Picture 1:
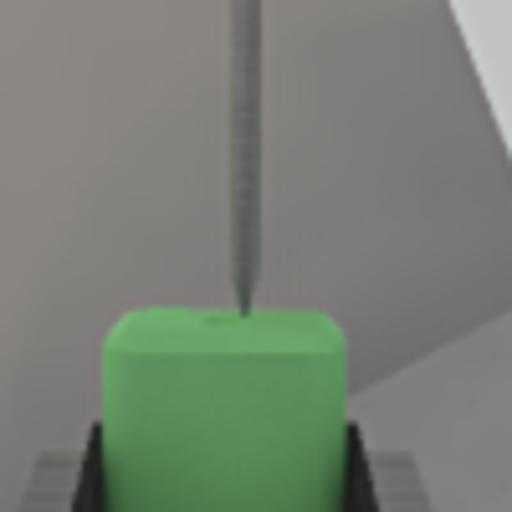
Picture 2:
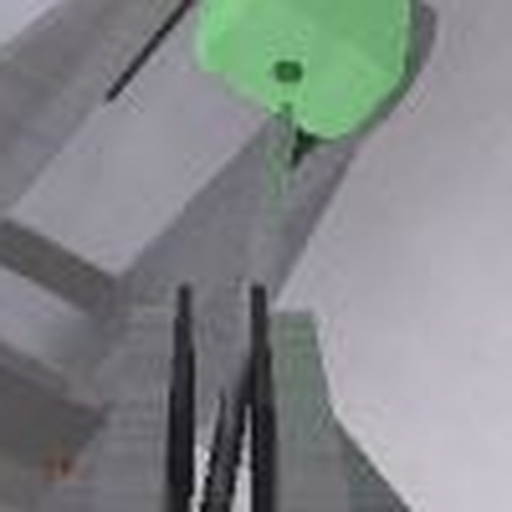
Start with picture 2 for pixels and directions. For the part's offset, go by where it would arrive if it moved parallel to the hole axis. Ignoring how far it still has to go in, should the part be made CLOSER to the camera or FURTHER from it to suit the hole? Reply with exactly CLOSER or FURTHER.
CLOSER

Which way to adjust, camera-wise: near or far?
Near.

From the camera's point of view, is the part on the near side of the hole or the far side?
The far side.
